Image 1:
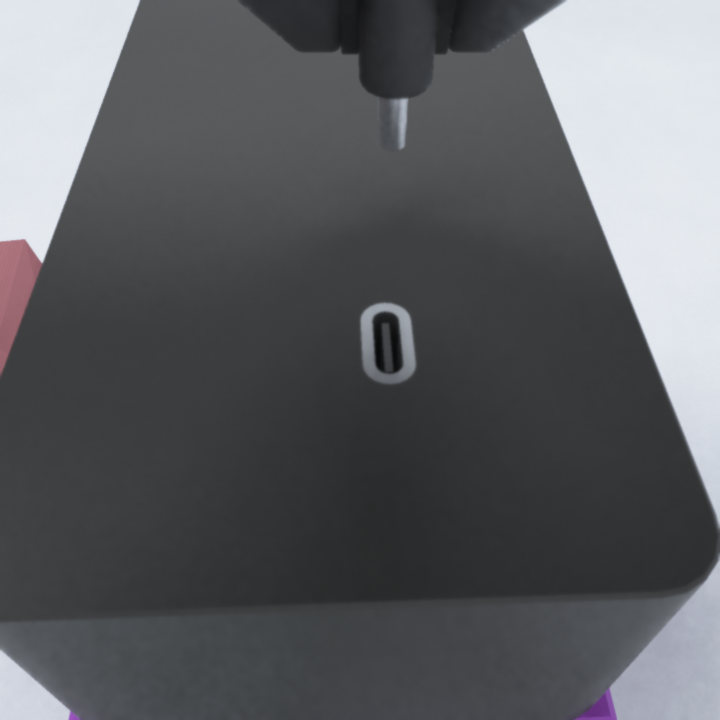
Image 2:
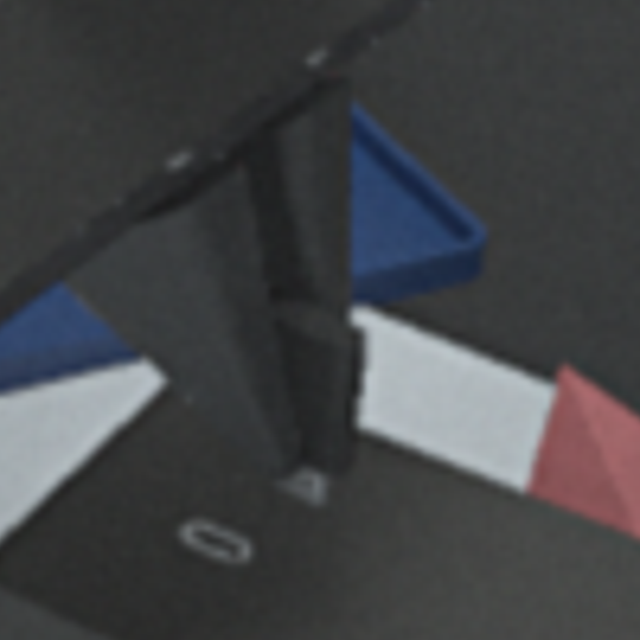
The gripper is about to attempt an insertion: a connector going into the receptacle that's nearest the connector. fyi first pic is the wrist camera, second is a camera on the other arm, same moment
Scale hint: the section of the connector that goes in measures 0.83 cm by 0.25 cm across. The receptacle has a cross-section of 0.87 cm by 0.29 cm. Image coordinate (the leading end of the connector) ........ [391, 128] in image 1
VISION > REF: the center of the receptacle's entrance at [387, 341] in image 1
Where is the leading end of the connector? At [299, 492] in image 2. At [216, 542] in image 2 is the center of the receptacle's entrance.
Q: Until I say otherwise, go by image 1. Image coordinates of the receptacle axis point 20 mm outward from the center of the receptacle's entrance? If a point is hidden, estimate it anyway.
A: [394, 178]
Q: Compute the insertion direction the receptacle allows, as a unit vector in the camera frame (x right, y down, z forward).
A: [0.00, 0.65, 0.76]
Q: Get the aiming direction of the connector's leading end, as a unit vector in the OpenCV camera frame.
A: [0.00, 0.65, 0.76]
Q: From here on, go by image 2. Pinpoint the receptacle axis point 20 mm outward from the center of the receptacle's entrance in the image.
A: [225, 438]
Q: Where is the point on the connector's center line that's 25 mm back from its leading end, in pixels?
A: [316, 351]
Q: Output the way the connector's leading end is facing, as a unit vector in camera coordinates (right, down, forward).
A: [-0.04, 0.80, 0.60]
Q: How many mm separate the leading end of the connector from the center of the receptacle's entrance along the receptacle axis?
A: 16.5 mm
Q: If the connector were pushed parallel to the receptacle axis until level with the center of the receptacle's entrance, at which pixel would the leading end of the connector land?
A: [289, 577]
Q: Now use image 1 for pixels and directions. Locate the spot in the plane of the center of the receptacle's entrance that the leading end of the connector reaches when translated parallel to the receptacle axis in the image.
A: [386, 257]
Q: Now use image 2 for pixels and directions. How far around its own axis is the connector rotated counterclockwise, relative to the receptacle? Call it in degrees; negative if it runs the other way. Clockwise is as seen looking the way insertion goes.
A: -2
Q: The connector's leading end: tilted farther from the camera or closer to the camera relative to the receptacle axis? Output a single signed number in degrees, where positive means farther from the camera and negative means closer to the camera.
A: 0
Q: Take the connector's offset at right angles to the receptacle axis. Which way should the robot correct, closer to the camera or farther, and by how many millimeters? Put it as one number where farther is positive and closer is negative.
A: +6.3 mm
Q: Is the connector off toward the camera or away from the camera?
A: toward the camera
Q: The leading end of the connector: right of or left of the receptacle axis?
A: Right
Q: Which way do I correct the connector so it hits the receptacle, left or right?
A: left
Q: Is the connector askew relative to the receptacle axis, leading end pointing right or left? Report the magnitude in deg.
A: 0°
